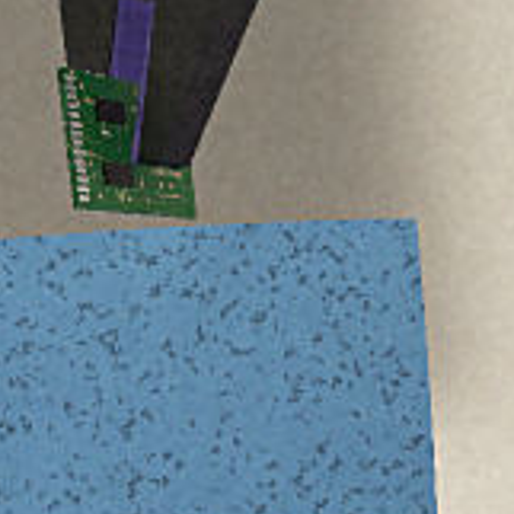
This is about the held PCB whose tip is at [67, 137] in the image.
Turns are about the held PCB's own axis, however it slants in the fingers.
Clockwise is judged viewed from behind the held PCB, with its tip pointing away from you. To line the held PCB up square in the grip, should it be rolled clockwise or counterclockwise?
Counterclockwise

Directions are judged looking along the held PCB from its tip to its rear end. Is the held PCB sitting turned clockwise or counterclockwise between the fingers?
Counterclockwise
